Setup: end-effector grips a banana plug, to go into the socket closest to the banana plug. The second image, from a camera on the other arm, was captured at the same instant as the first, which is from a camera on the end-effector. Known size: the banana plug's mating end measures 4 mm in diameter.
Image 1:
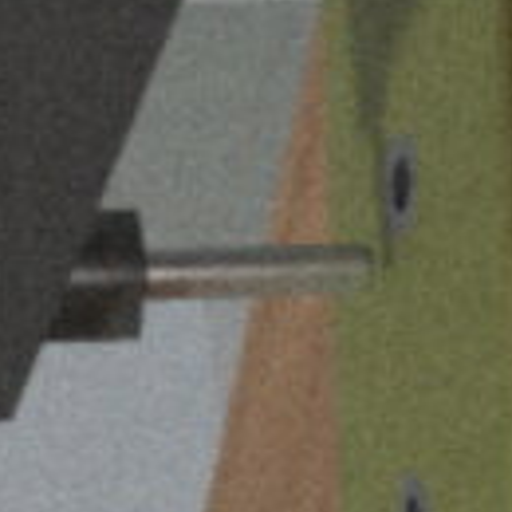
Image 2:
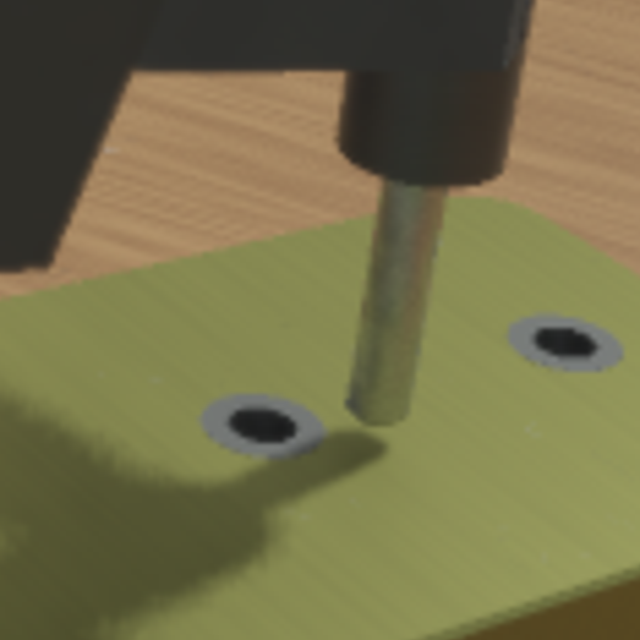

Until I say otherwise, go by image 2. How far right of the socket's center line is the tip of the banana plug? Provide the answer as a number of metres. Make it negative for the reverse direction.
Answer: 0.0068
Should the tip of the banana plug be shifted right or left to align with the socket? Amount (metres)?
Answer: 0.0068 m left
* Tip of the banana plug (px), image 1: [369, 268]
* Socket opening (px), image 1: [401, 184]
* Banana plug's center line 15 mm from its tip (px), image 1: [176, 273]
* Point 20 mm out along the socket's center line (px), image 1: [133, 190]
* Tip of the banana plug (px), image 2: [376, 415]
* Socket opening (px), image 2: [262, 425]
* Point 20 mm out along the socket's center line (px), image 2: [305, 131]
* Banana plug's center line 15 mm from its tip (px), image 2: [412, 196]
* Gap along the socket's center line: 0.0015 m
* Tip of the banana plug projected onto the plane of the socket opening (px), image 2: [372, 436]
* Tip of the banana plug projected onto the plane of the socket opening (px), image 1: [389, 268]
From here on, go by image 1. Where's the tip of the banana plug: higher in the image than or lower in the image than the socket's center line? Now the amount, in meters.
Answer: 0.0062 m lower
